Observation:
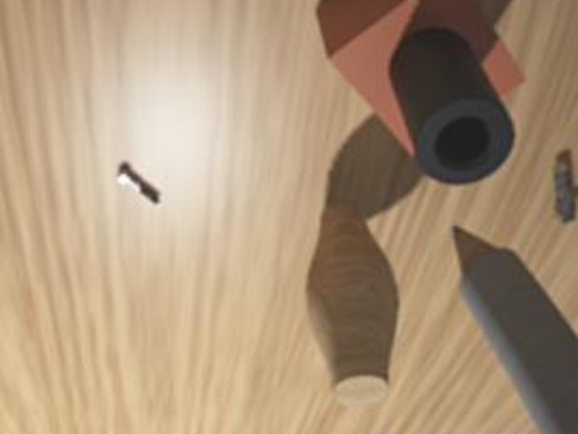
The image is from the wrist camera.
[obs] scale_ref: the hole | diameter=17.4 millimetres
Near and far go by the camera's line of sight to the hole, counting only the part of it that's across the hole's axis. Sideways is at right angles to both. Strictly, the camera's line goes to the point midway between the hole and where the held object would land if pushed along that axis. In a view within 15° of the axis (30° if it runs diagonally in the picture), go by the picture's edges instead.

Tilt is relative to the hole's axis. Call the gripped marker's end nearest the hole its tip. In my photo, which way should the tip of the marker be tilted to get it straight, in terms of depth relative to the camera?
Toward the camera
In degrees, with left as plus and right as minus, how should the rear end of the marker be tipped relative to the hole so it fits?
+14.3°
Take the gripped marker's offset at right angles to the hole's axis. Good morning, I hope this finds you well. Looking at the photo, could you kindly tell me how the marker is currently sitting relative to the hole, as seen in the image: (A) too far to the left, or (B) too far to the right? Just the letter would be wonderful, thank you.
A
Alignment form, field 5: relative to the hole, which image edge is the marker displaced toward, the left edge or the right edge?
Left edge
